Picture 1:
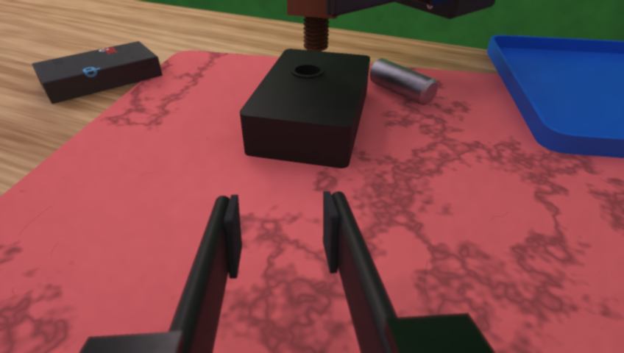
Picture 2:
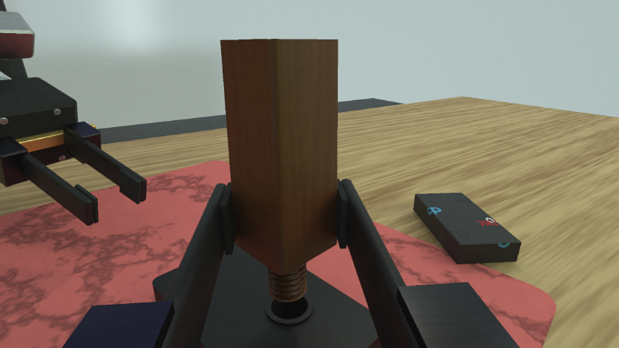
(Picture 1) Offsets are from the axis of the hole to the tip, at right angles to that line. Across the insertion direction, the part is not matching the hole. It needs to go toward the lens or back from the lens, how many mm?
Toward the lens, 3.3 mm.
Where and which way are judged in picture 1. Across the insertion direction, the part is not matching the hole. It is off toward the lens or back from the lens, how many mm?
Back from the lens, 3.3 mm.
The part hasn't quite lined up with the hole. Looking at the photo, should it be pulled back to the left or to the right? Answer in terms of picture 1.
It should be pulled back to the left.
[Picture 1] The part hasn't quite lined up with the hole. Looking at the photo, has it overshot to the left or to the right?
It has overshot to the right.
